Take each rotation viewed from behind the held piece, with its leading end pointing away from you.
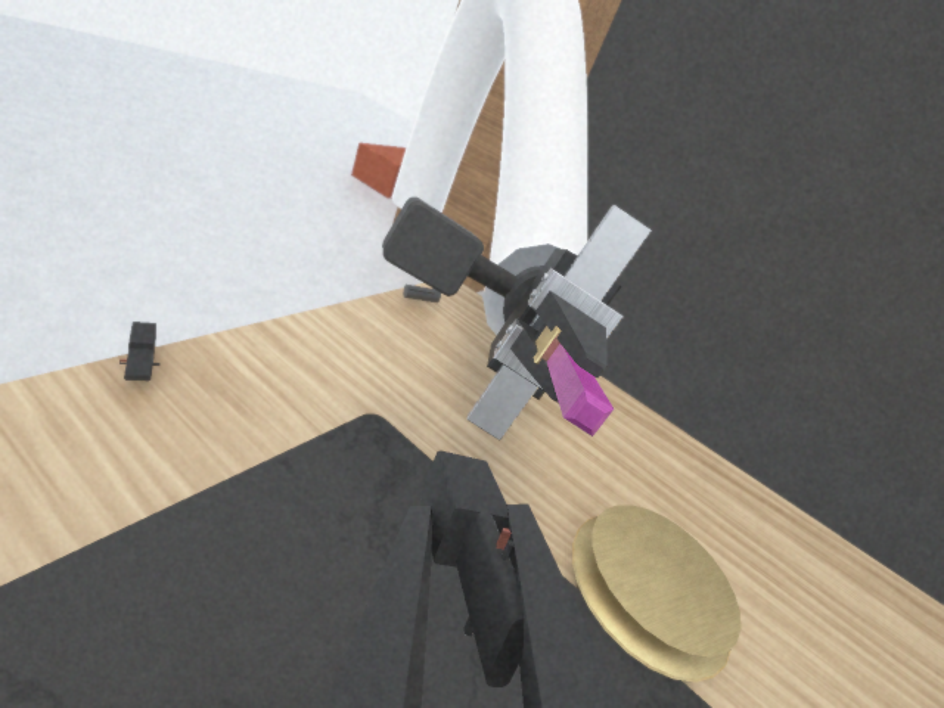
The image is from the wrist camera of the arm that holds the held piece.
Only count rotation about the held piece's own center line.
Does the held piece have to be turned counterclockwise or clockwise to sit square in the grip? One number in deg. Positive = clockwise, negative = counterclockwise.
-21.5

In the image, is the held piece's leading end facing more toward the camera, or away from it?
away
